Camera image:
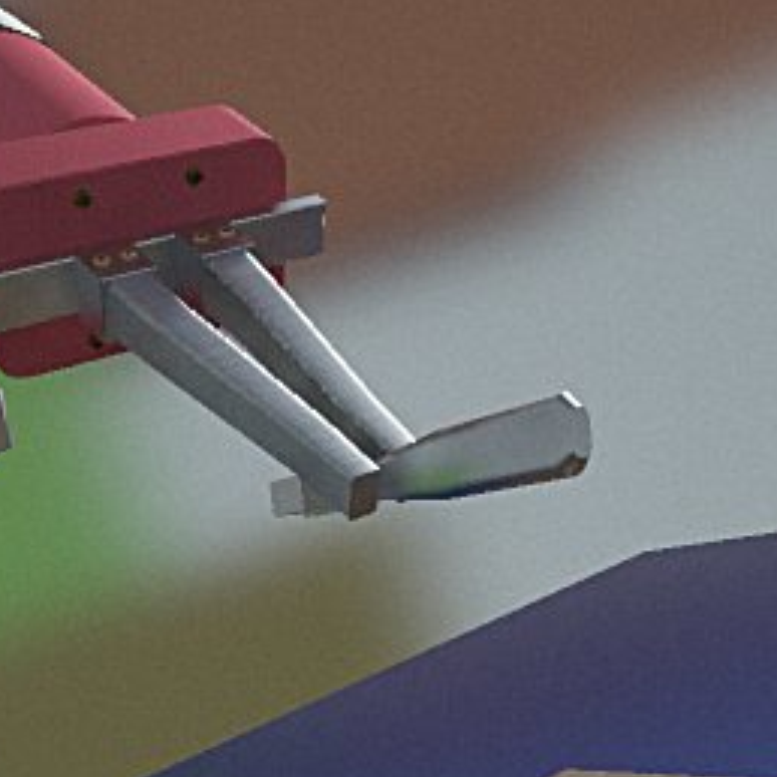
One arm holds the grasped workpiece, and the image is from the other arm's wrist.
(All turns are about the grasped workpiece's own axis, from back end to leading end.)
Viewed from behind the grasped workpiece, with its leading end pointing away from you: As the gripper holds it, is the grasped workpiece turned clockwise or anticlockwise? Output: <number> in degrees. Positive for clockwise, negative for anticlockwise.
-12
